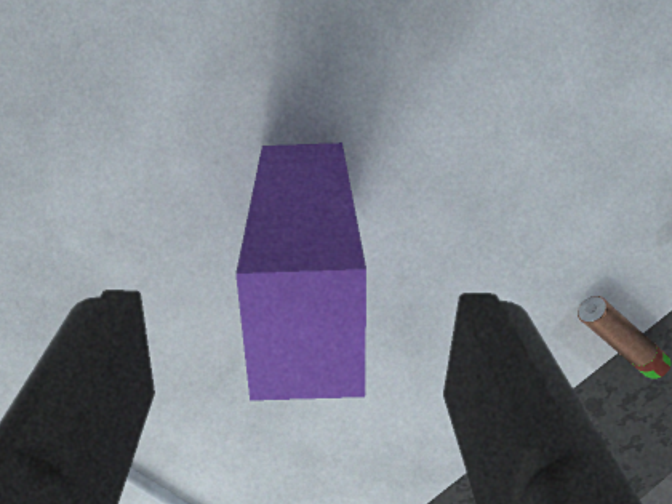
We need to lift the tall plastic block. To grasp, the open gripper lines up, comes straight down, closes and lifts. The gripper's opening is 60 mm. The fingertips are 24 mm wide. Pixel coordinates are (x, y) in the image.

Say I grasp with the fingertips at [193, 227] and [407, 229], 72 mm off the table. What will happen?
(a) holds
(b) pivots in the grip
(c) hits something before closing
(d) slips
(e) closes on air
a
